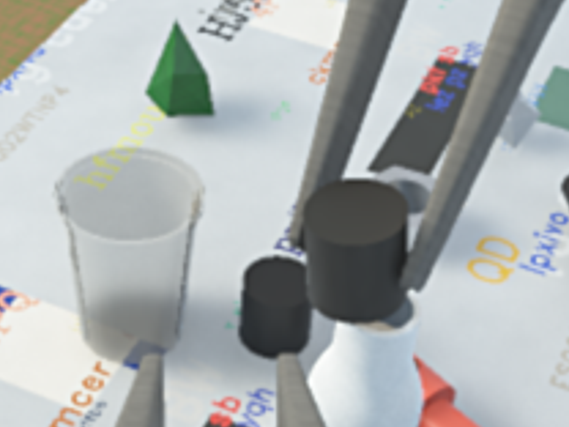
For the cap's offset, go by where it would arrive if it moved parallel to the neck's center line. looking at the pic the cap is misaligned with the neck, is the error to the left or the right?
to the left

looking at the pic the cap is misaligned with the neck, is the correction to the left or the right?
to the right

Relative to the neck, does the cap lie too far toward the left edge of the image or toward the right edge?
It lies too far toward the left edge.

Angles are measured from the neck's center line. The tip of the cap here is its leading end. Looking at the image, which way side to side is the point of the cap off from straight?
Right
